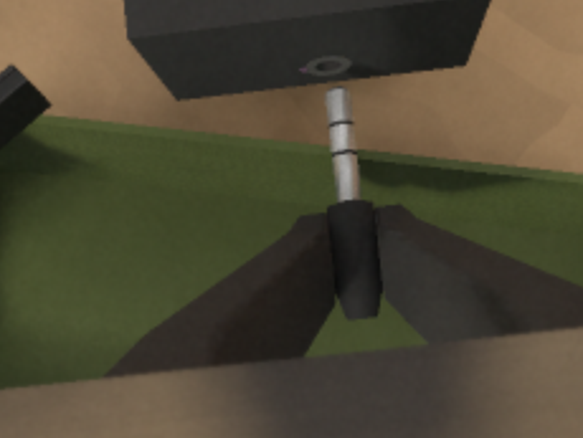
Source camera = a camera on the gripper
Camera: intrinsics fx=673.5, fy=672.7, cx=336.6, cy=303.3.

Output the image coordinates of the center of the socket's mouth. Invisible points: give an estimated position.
(328, 66)

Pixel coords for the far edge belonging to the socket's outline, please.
(328, 71)

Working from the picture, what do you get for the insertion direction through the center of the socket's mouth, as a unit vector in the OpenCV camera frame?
[-0.11, -0.99, 0.05]

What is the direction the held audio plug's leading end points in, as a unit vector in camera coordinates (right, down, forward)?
[-0.11, -0.99, 0.05]

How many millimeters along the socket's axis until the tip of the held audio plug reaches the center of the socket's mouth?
6.9 mm

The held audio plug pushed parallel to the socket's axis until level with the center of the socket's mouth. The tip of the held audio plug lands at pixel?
(334, 63)

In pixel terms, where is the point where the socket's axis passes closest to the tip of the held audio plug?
(331, 92)

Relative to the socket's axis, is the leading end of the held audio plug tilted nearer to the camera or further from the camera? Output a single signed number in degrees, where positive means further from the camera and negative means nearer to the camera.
0.0

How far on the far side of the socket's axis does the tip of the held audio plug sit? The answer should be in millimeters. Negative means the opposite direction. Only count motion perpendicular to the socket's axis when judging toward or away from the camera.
-1.3
